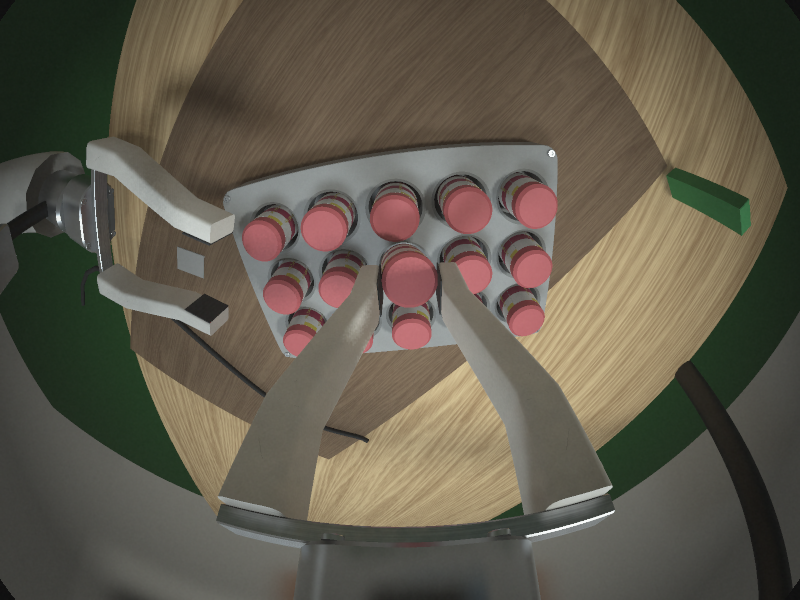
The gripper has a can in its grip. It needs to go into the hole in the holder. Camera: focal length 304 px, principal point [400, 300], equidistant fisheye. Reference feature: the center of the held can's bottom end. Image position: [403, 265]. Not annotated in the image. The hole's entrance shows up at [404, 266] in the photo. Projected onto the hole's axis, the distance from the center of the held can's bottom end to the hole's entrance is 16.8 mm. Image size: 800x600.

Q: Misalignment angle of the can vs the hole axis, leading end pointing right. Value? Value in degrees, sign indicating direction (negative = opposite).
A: -5
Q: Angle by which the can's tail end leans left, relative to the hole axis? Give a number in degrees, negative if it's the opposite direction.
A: -5
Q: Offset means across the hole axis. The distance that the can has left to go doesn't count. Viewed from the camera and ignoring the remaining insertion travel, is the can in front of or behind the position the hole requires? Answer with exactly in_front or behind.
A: in_front
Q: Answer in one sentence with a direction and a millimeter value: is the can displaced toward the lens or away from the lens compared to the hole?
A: It is displaced 9.4 mm toward the lens.
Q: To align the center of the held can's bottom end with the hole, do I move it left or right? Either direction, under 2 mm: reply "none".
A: none
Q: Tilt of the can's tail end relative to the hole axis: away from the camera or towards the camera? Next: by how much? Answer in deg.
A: 16 degrees towards
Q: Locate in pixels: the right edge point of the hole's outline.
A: [429, 266]
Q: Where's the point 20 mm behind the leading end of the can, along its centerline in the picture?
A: [406, 271]
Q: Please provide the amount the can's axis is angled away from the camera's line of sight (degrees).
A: 11
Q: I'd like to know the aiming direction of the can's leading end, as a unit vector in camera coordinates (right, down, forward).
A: [-0.07, -0.29, 0.95]
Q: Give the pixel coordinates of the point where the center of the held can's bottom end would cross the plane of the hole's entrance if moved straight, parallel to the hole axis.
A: [403, 254]
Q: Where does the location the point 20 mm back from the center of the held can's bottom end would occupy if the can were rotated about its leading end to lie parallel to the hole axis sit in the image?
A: [403, 280]
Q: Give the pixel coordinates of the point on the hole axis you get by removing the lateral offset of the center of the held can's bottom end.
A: [404, 278]
